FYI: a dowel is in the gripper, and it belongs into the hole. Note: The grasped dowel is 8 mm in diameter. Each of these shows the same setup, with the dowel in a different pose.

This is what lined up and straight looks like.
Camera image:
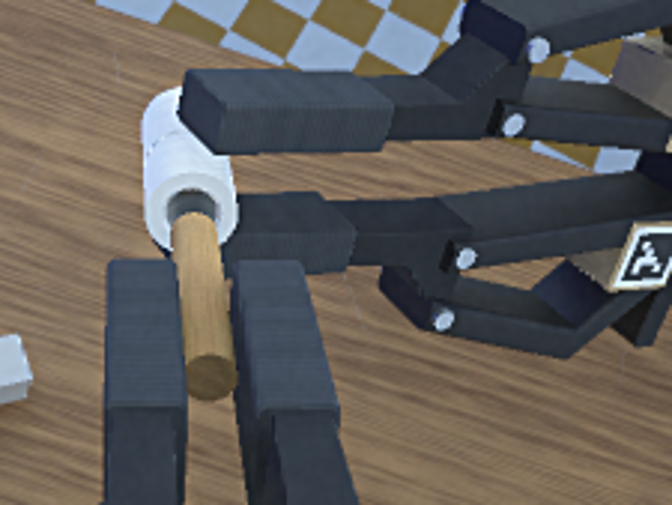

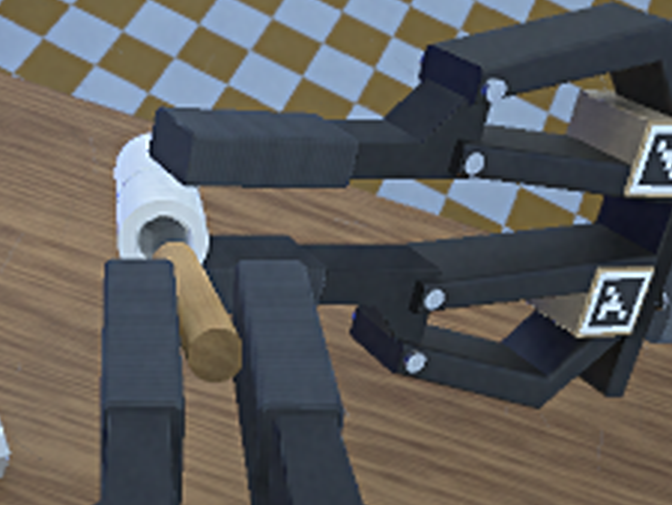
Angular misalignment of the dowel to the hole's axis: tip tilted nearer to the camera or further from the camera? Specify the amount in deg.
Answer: Further, 5.4°
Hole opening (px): x=163, y=242

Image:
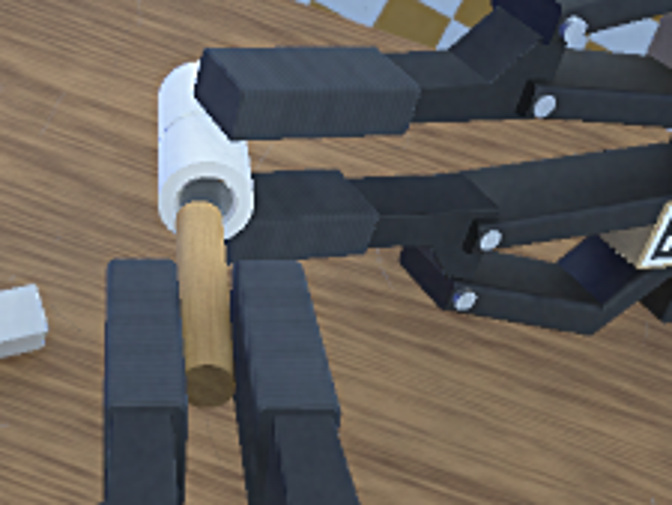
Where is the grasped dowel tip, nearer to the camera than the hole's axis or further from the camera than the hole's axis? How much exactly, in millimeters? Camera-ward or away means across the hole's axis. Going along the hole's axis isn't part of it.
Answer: Further, 1.8 mm
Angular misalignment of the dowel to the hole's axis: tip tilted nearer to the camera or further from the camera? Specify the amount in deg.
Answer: Nearer, 1.0°
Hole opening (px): x=205, y=203
